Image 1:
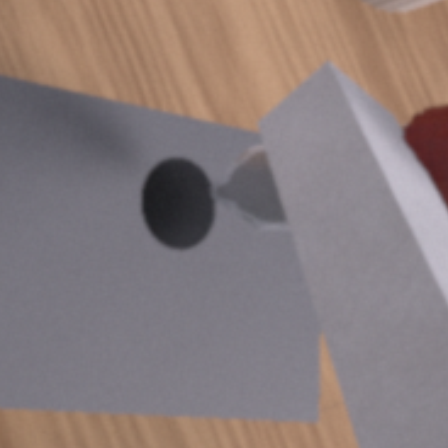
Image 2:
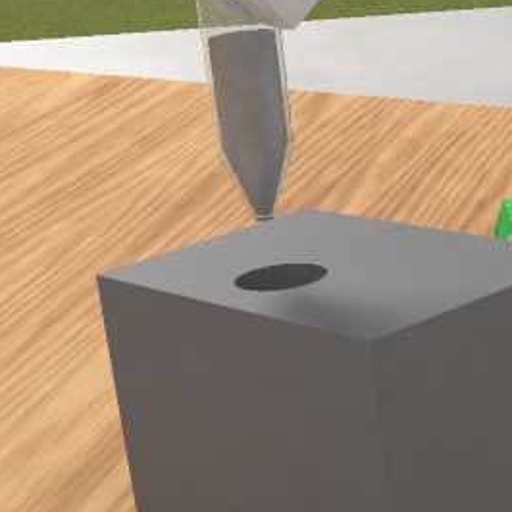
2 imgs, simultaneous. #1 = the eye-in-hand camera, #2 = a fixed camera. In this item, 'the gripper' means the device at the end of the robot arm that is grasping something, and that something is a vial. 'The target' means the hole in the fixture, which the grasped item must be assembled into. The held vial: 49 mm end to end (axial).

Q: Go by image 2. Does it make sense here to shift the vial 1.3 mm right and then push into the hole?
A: Yes. It's already straight, so go ahead.
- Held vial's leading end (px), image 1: (218,191)
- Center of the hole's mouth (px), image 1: (179,202)
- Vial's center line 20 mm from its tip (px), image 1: (311,182)
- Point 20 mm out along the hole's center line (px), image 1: (262,196)
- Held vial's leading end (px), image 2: (264,218)
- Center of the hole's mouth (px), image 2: (280,276)
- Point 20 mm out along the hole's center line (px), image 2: (264,147)
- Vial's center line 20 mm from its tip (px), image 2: (247,85)
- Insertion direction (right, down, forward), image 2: [0.12, 0.92, 0.38]
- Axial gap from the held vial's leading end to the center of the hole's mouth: 9.5 mm
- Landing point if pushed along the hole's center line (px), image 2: (272,279)
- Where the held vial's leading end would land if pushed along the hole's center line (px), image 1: (181,194)
